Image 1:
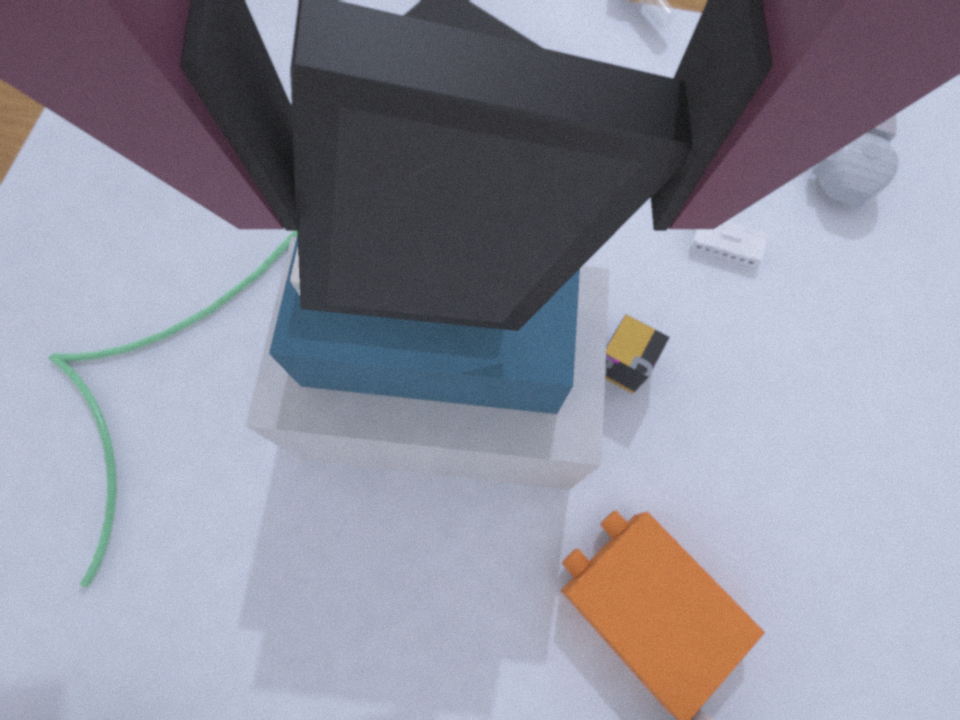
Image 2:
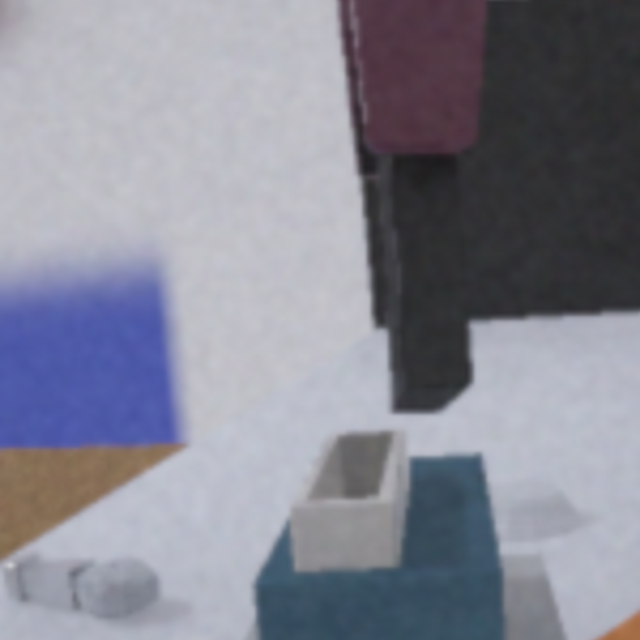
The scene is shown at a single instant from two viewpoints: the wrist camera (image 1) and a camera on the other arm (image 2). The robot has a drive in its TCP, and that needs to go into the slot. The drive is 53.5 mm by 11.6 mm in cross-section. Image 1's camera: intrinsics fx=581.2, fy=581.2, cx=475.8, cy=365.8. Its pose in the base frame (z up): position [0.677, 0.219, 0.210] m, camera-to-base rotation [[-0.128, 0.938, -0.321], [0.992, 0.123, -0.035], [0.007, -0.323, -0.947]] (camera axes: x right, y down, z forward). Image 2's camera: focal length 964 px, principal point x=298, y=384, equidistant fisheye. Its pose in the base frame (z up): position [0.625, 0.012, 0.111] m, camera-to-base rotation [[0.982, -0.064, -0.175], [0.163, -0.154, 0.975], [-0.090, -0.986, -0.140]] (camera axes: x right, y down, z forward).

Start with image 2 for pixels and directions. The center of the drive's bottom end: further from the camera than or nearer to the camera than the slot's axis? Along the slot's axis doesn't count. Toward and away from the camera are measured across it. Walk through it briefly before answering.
Image 2: leading end at x=427, y=402, slot at x=355, y=461
Image 1: leading end at x=415, y=299, slot at x=403, y=265
Let g be the gap along the axis, d the offset away from image 2's camera, and s the offset to the right in image 2
s ≈ 14.5 mm
In image 2 it looks 10.2 mm out along the axis: 0.97 g + 0.22 d - 0.01 s = 10.2
In image 1 it looks 1.0 mm across the axis (right is positive): 0.96 d - 0.28 s = 1.0
Solving: g = 9.5 mm, d = 5.3 mm
Answer: Further
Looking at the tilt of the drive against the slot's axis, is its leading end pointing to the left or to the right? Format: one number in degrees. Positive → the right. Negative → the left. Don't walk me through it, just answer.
-1
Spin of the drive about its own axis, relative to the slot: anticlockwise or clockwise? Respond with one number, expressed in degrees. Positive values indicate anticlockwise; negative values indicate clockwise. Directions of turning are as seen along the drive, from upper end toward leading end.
6
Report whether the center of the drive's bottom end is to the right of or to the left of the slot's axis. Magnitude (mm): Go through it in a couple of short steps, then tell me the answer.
Leading end at x=427, y=402, slot at x=355, y=461
Gap along the axis ≈ 9.4 mm
Pushed straight in, it lands at x=430, y=449
Its miss has a component of 75.1 px to the right
Scale that way ≈ 5.17 px/mm
Offset = 75.1 / 5.17 = 14.5 mm
Answer: Right, 14.5 mm
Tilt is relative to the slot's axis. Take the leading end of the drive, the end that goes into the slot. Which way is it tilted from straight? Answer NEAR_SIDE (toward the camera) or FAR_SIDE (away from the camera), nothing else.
NEAR_SIDE
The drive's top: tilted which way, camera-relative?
Away from the camera.
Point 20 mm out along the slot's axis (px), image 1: x=393, y=224
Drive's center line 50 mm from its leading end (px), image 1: x=464, y=186
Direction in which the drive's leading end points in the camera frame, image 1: [-0.26, 0.28, 0.92]
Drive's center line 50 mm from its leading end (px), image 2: x=411, y=157
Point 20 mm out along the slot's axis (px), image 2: x=347, y=357
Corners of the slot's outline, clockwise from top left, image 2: x=338, y=434, x=394, y=431, x=378, y=497, x=304, y=501
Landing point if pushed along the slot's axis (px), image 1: x=418, y=314
